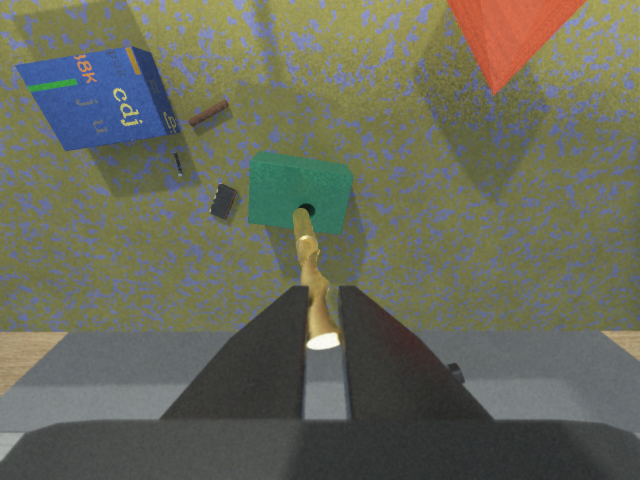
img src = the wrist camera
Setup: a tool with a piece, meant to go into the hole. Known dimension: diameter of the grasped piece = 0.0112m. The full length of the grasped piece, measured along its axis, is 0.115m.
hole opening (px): (306, 212)
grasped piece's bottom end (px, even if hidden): (300, 215)
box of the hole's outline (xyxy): [297, 203, 315, 220]
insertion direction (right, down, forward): [-0.05, -0.47, 0.88]
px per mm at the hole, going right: 1.3
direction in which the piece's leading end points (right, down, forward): [-0.13, -0.40, 0.91]
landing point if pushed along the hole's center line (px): (301, 207)
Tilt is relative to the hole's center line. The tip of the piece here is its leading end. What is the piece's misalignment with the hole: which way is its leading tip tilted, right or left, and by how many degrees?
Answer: Left, 5 degrees
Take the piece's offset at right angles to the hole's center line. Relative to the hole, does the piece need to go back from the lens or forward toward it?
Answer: Back from the lens, 3.5 mm.
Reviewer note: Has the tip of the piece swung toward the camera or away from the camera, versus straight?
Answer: The tip has swung 5° away from the camera.
